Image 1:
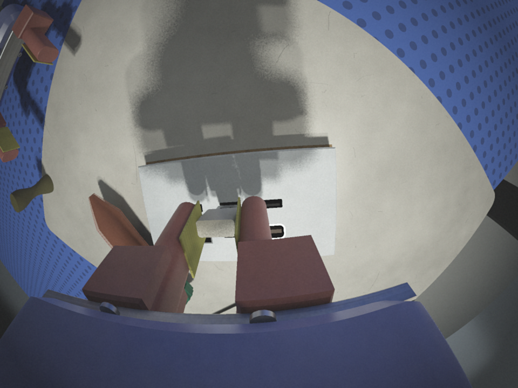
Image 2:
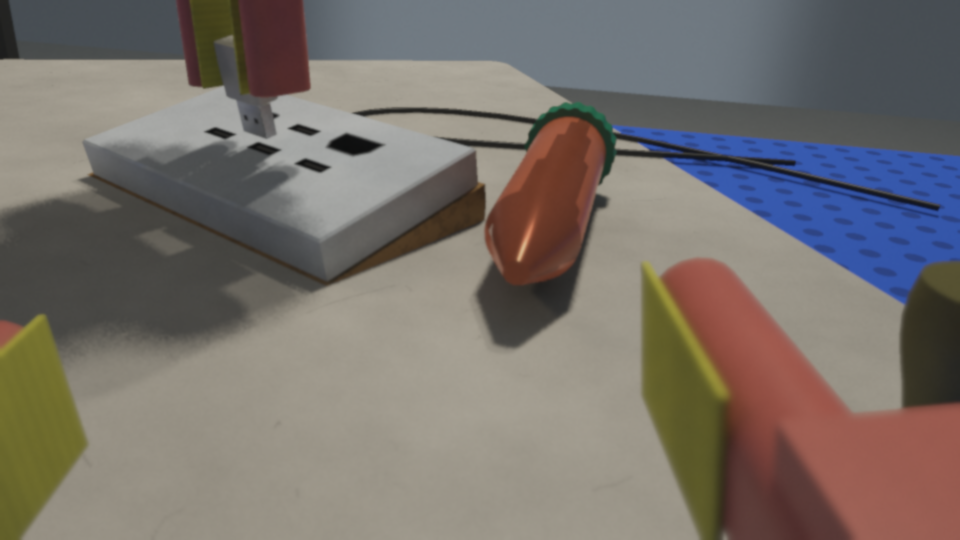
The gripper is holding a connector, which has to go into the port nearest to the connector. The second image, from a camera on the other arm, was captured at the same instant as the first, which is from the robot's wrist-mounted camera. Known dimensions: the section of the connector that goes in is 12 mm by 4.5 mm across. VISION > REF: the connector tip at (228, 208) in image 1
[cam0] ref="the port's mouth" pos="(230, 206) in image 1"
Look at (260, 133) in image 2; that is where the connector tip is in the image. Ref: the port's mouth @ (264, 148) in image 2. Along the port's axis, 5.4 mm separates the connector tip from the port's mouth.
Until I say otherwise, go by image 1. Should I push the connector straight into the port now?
Yes. It's lined up and straight, so guide it straight in.
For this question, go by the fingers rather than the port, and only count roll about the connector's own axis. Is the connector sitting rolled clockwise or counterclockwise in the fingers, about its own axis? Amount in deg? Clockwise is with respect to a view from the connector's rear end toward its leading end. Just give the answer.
0.0°
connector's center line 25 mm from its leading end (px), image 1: (218, 224)
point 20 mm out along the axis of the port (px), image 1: (222, 217)
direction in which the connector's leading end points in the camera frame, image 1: [0.08, -0.22, 0.97]
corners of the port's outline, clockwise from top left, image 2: (245, 147), (258, 141), (282, 149), (270, 155)
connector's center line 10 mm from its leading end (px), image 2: (253, 104)
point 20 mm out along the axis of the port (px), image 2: (251, 90)
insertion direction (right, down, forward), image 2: [0.05, 0.83, 0.55]
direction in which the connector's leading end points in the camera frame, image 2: [0.06, 0.83, 0.56]
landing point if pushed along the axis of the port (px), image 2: (263, 148)
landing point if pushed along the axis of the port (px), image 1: (230, 206)
